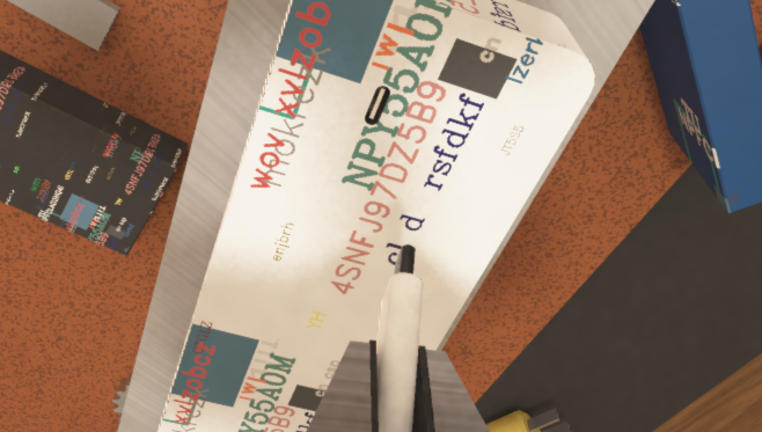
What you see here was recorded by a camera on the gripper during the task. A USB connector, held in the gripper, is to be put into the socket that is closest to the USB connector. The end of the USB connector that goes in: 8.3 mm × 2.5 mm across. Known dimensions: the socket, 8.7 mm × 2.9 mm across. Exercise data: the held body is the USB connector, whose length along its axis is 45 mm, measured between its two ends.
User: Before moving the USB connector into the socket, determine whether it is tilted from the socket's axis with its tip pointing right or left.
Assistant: right

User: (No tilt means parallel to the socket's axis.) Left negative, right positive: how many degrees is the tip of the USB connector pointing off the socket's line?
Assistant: 9°

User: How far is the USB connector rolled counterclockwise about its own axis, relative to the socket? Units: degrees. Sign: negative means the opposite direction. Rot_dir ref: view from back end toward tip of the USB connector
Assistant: 10

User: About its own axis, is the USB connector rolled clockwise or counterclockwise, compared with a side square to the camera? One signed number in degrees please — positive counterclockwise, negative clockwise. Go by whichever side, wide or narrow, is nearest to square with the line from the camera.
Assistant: -8

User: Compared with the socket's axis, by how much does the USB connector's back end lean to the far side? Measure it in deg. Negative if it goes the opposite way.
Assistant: 18

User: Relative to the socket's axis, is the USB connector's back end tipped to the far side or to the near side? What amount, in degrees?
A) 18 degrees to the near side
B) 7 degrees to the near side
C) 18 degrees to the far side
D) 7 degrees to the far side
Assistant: C

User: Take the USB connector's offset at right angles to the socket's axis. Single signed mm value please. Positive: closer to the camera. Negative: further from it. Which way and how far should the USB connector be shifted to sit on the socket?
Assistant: 17.7

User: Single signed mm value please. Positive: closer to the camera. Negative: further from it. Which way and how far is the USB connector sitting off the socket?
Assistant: -17.7
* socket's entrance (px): (377, 105)
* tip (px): (405, 255)
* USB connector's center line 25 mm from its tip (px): (391, 395)
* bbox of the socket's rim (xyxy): [364, 85, 390, 125]
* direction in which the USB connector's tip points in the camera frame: [0.12, -0.79, 0.60]
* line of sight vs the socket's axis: 28 degrees
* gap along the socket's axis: 23.2 mm
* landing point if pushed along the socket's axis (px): (399, 181)
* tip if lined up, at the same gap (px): (380, 173)
